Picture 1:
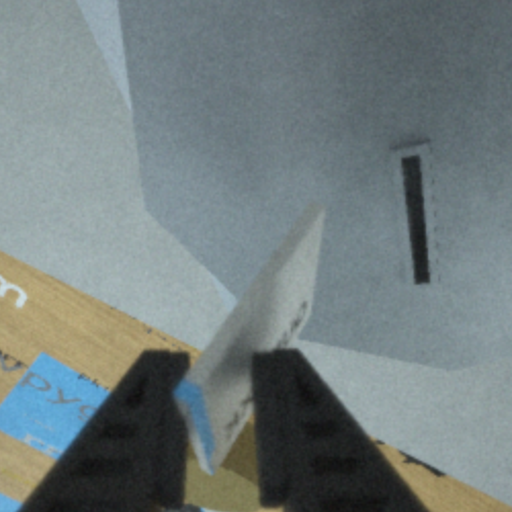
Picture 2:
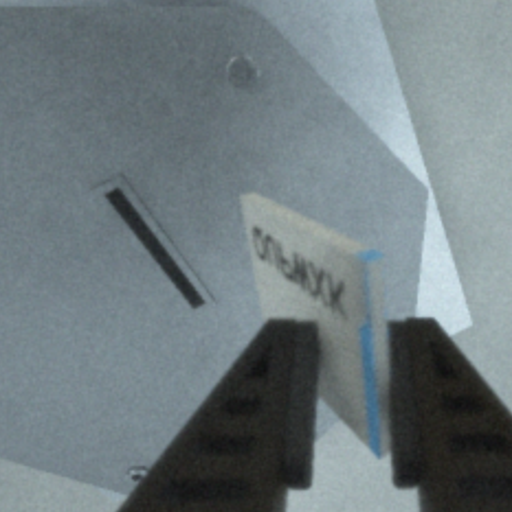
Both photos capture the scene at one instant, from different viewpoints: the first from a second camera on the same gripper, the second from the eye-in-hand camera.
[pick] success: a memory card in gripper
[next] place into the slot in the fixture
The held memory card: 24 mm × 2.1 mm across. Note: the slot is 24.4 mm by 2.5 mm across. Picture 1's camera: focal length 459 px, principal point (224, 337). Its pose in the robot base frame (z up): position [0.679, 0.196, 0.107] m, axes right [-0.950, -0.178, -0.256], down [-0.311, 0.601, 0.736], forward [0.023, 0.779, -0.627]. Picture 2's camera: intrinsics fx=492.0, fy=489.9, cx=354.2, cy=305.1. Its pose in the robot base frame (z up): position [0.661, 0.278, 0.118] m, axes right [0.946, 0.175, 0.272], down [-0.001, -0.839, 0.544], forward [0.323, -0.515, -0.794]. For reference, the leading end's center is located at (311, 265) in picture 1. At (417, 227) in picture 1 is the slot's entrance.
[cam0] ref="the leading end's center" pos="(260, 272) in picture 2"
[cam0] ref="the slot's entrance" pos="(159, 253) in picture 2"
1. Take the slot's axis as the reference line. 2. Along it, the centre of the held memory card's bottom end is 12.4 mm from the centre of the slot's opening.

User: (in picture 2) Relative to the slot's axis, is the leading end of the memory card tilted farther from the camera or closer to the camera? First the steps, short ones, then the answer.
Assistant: Leading end at (260, 272)
30 mm back along its center line: (370, 359)
If it were straight, that would be at (295, 415)
The difference has a component of 36.9 px closer to the camera
At about 7.25 px/mm, that's 36.9 / 7.25 = 5.1 mm
Its rear end leans asin(5.1 / 30) = 10° that way, so its leading end points farther from the camera
=> farther
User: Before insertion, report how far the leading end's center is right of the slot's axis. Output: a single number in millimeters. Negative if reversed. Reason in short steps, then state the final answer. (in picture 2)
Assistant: Leading end at (260, 272), slot at (159, 253)
Gap along the axis ≈ 12.4 mm
Pushed straight in, it lands at (251, 236)
Its miss has a component of 93.3 px right
Scale that way ≈ 6.21 px/mm
Offset = 93.3 / 6.21 = 15.0 mm
=> 15.0
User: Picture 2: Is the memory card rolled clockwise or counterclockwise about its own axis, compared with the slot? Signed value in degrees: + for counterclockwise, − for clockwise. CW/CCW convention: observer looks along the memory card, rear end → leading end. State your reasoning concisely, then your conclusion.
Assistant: Across its leading end, its midline runs from (254, 274) to (267, 270)
Matched to the slot, that would run from (254, 276) to (266, 268)
So it's rolled about 20° clockwise
=> -20
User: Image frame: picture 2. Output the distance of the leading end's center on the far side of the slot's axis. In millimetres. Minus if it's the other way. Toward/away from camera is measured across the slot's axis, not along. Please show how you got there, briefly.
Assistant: Picture 2: leading end at (260, 272), slot at (159, 253)
Picture 1: leading end at (311, 265), slot at (417, 227)
Let g be the gap along the axis, d the offset away from picture 2's camera, and s the offset to the right in picture 2
s ≈ 15.0 mm
In picture 2 it looks 1.0 mm out along the axis: 0.46 g + 0.87 d - 0.16 s = 1.0
In picture 1 it looks 4.1 mm out along the axis: 0.57 g - 0.75 d - 0.33 s = 4.1
Solving: g = 12.4 mm, d = -2.6 mm
=> -2.6
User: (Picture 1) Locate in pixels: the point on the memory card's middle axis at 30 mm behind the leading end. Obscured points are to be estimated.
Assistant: (205, 428)
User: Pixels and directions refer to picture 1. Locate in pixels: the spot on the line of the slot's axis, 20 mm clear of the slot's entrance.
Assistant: (418, 314)
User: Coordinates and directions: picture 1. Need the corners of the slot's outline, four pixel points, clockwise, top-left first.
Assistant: (400, 158), (419, 154), (430, 283), (414, 284)
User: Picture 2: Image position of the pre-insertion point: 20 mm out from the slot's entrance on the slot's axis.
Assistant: (153, 322)
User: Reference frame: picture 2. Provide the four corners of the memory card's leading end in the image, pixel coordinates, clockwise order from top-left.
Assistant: (239, 195), (253, 192), (278, 337), (267, 341)
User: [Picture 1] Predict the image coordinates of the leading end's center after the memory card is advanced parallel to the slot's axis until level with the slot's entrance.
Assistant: (321, 218)
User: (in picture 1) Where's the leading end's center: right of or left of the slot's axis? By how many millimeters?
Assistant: left, 15.2 mm
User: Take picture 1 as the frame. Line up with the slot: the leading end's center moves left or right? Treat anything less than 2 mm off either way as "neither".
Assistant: right
